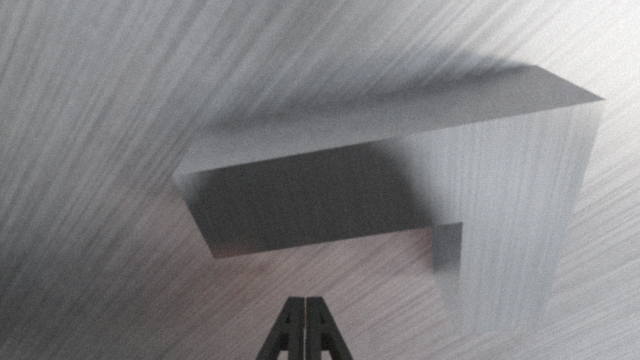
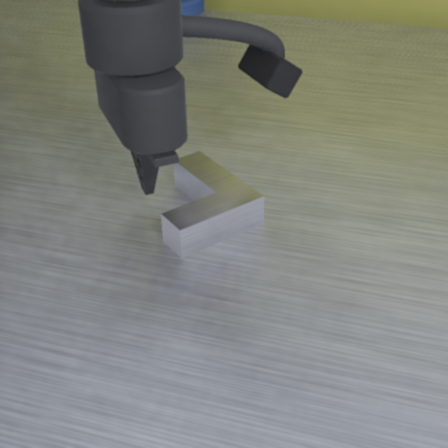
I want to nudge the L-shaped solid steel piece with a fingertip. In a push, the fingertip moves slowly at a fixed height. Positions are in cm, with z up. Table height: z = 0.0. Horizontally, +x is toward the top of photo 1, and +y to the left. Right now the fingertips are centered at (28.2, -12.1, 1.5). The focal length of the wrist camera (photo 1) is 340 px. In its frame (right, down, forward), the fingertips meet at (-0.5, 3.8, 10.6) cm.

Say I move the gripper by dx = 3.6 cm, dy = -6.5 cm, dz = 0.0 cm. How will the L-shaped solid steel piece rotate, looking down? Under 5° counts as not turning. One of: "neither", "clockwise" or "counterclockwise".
counterclockwise
